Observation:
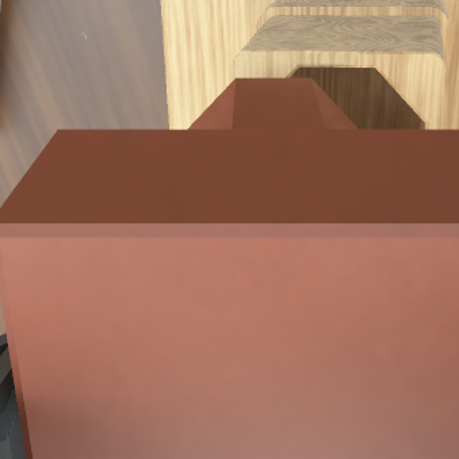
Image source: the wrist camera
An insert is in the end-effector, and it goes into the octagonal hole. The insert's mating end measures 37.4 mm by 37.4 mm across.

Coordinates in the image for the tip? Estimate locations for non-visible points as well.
[272, 166]

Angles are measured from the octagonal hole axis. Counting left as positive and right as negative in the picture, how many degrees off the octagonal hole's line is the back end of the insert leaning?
-8°

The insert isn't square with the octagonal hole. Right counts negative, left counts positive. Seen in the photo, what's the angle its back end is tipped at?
-8°

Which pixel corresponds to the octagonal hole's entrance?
[334, 159]

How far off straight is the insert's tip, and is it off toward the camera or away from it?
4°, away from the camera

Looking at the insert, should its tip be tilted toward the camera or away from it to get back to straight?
toward

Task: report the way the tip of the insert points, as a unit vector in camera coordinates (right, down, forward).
[0.00, -0.52, 0.85]

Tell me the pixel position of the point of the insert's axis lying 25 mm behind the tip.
[274, 203]

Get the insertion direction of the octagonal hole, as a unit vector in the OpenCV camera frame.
[0.16, -0.53, 0.83]

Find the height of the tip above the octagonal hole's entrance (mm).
9.4 mm

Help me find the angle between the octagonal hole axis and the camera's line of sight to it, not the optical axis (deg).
17°

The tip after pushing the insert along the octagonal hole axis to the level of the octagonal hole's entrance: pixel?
[277, 153]
